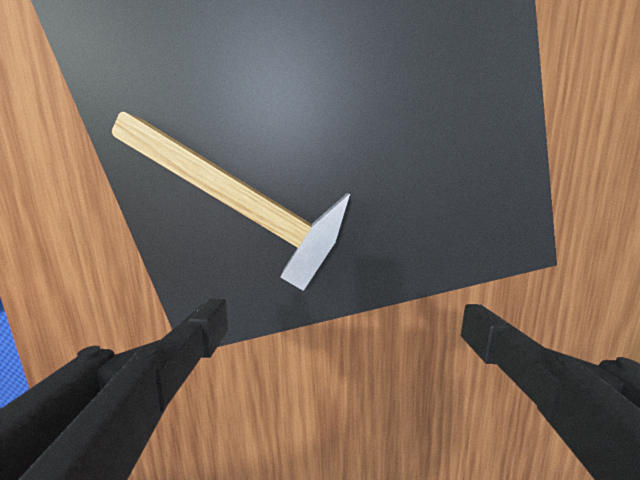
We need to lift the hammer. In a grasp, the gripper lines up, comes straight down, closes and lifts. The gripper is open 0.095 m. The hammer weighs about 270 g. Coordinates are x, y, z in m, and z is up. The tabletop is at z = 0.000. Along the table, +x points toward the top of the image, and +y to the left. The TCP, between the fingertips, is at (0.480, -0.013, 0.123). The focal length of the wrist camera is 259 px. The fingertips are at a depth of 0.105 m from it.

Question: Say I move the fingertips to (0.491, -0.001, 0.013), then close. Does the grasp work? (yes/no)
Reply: yes
